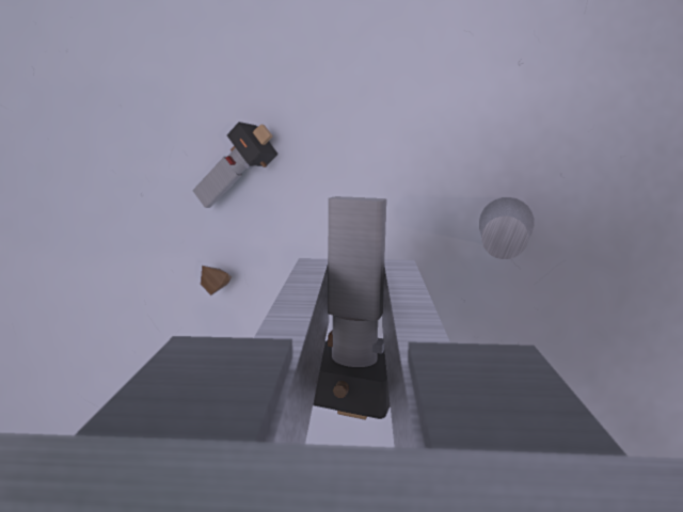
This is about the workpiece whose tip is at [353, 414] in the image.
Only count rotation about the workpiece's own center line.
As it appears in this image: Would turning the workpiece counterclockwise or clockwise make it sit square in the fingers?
counterclockwise
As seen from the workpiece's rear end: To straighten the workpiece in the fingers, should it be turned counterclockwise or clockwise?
counterclockwise
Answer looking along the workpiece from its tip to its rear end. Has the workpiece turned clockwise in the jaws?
no
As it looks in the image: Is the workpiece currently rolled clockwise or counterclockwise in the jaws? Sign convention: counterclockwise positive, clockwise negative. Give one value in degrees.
-16
